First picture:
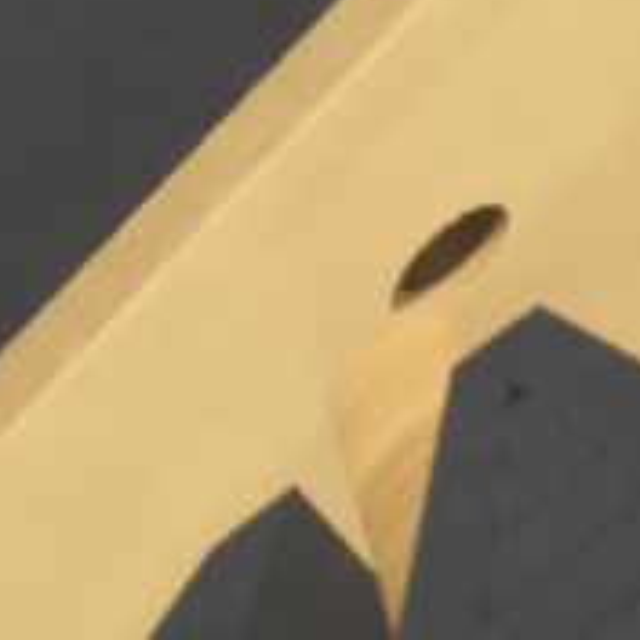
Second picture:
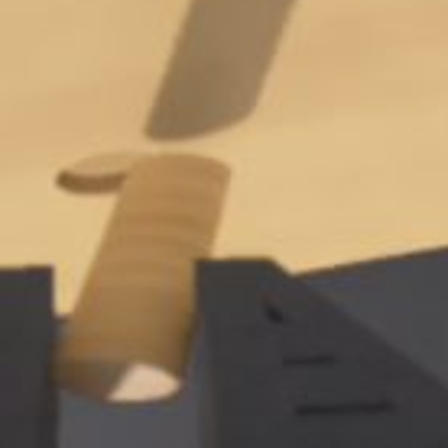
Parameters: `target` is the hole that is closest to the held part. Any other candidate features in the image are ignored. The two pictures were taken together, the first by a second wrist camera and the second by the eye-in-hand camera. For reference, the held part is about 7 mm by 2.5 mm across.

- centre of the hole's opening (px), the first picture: (450, 263)
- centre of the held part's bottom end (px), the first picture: (385, 356)
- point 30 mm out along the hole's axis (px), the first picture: (475, 639)
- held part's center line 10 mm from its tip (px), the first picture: (415, 437)
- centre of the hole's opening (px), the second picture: (110, 172)
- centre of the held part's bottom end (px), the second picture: (181, 169)
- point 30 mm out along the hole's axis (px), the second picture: (110, 426)
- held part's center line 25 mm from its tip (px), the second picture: (113, 377)
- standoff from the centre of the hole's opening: 2.0 mm
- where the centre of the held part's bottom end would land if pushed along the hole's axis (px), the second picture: (179, 157)
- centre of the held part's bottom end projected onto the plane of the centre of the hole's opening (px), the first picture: (385, 337)
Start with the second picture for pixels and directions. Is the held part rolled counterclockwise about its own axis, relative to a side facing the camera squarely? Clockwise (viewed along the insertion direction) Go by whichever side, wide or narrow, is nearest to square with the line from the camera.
yes
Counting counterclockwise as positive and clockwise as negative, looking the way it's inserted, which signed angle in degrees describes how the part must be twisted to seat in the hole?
9°
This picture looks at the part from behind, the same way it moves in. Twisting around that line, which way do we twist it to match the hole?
Counterclockwise.
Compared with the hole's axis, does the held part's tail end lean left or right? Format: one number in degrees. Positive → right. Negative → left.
-11
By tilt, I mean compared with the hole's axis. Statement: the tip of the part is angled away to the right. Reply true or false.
true
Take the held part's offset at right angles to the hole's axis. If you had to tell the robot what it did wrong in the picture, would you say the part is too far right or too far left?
I'd say it's too far right.
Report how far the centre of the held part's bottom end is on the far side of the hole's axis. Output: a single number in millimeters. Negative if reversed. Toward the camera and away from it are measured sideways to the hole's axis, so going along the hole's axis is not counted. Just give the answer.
-0.9
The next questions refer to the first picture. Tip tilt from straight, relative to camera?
7° away from the camera.
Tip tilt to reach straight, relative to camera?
7° toward the camera.
